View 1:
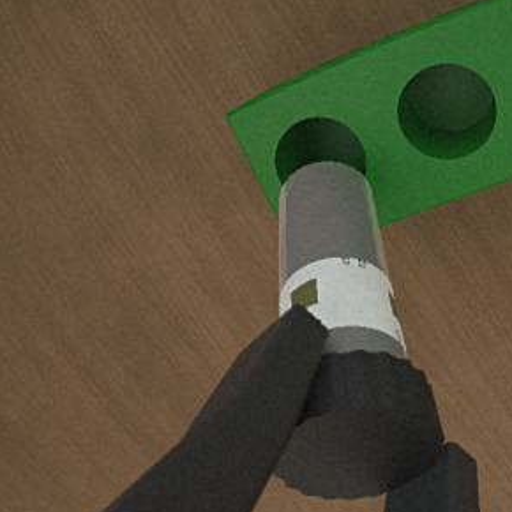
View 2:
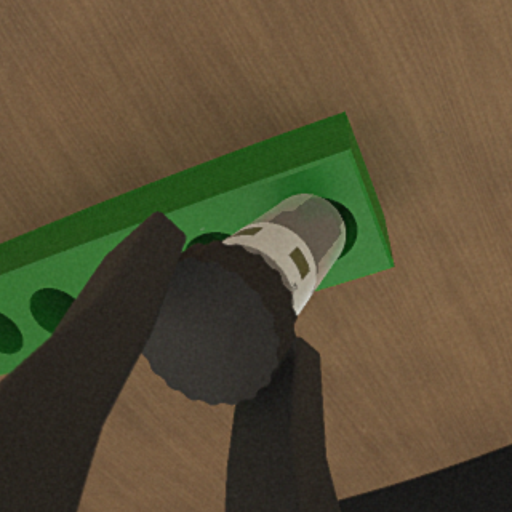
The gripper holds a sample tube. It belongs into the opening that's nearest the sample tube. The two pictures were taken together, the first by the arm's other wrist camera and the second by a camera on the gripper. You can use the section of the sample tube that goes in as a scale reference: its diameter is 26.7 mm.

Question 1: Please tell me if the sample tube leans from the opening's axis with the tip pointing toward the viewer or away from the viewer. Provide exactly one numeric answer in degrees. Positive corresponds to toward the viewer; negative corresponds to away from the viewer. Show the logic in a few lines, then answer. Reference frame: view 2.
Tip at [307, 231]
50 mm back along its center line: [257, 281]
If it were straight, that would be at [304, 330]
The difference has a component of 40.0 px toward the viewer
At about 2.97 px/mm, that's 40.0 / 2.97 = 13.5 mm
Its back end leans asin(13.5 / 50) = 16° that way, so its tip points away from the viewer
Final answer: -16
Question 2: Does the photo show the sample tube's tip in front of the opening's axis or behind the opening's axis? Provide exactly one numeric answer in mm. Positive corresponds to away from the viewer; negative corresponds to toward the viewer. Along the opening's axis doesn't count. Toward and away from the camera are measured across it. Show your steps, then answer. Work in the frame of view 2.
View 2: tip at [307, 231], opening at [318, 231]
View 1: tip at [325, 200], opening at [319, 163]
Let g be the gap along the axis, d the offset away from view 2's camera, and s the offset to the right in view 2
s ≈ -3.9 mm
In view 2 it looks 0.0 mm out along the axis: 0.52 g + 0.85 d + 0.02 s = 0.0
In view 1 it looks 7.1 mm out along the axis: 0.36 g - 0.7 d + 0.62 s = 7.1
Solving: g = 12.2 mm, d = -7.3 mm
Final answer: -7.3
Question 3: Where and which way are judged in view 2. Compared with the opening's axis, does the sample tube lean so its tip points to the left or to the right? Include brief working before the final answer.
Tip at [307, 231]
50 mm back along its center line: [257, 281]
If it were straight, that would be at [304, 330]
The difference has a component of 46.6 px to the left
At about 3.83 px/mm, that's 46.6 / 3.83 = 12.2 mm
Its back end leans asin(12.2 / 50) = 14° that way, so its tip points to the right
Final answer: Right
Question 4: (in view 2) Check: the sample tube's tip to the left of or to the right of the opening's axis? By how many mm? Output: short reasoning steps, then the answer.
Tip at [307, 231], opening at [318, 231]
Gap along the axis ≈ 12.2 mm
Pushed straight in, it lands at [308, 214]
Its miss has a component of 10.9 px to the left
Scale that way ≈ 2.77 px/mm
Offset = 10.9 / 2.77 = 3.9 mm
Final answer: 3.9 mm left
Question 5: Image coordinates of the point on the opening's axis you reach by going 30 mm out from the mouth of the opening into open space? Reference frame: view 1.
[293, 196]
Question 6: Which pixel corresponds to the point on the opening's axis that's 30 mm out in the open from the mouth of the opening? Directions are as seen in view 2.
[318, 280]
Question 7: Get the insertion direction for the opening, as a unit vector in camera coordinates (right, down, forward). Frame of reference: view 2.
[0.00, -0.48, 0.88]
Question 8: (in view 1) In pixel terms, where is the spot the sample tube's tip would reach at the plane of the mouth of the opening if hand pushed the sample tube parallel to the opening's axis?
[334, 186]
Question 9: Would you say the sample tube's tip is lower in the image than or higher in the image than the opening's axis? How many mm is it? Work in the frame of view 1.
7.4 mm lower
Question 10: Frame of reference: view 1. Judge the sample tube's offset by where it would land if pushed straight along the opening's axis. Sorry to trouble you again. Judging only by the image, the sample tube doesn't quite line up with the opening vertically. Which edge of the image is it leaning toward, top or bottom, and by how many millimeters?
Bottom, 7.4 mm
